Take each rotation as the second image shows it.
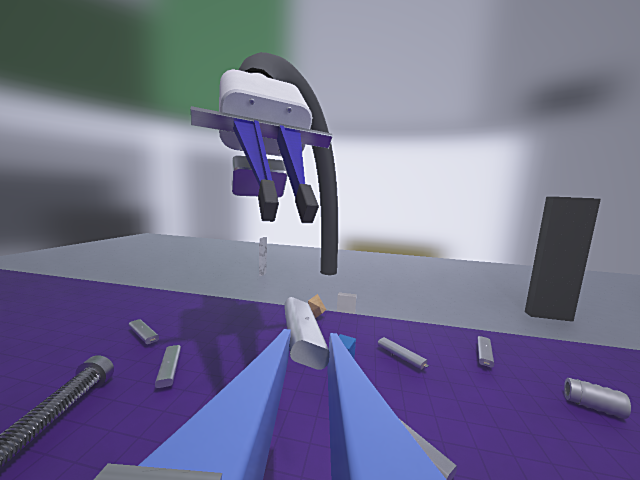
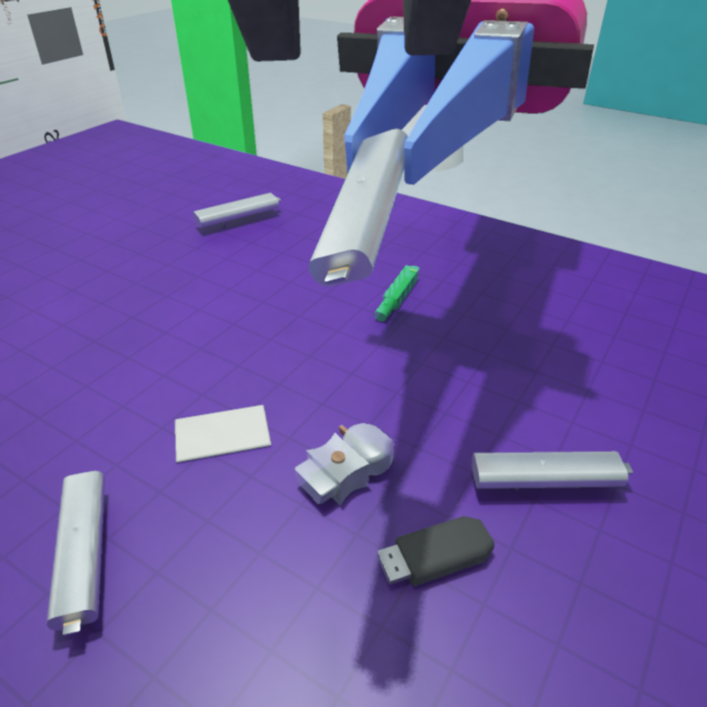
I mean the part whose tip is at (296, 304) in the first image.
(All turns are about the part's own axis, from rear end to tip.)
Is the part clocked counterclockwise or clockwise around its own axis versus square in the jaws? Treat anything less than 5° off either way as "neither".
counterclockwise
